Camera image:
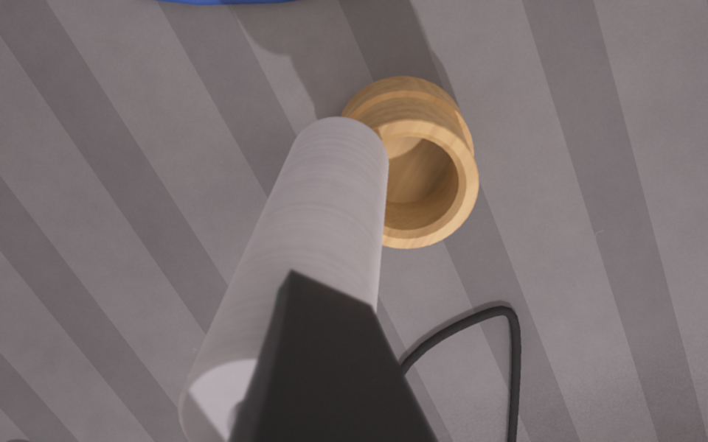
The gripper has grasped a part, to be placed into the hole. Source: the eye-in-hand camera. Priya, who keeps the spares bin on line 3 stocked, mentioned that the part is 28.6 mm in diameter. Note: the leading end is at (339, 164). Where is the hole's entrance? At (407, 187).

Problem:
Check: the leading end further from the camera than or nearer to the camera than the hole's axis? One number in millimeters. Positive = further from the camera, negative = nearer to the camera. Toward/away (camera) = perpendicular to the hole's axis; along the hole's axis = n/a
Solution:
-9.5
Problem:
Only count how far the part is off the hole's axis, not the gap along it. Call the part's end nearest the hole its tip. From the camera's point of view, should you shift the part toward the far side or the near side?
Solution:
The far side
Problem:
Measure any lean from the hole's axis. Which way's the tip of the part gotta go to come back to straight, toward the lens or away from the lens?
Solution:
Away
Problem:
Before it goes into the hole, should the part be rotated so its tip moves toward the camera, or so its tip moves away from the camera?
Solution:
It should be rotated so its tip moves away from the camera.
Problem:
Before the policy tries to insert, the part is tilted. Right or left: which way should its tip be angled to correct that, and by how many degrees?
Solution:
Left, 4 degrees
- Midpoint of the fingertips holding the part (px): (278, 371)
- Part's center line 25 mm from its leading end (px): (328, 204)
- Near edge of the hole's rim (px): (407, 138)
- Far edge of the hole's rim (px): (408, 233)
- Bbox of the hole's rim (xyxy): [356, 139, 459, 233]
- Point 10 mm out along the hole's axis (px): (409, 202)
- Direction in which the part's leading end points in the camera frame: [0.08, -0.48, 0.87]
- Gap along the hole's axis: 2.9 mm
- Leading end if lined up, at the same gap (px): (408, 191)
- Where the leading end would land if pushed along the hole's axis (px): (339, 160)
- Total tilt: 4 degrees
